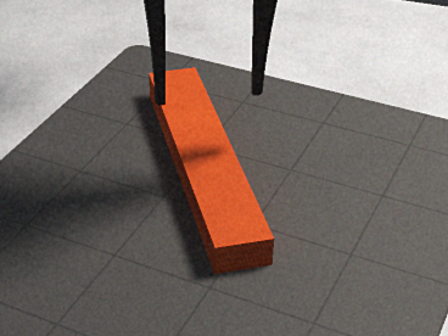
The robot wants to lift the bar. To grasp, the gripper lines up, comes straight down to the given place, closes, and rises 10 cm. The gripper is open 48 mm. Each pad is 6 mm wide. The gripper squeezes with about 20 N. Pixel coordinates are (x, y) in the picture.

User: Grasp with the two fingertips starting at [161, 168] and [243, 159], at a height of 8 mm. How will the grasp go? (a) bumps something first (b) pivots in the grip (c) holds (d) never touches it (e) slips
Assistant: c
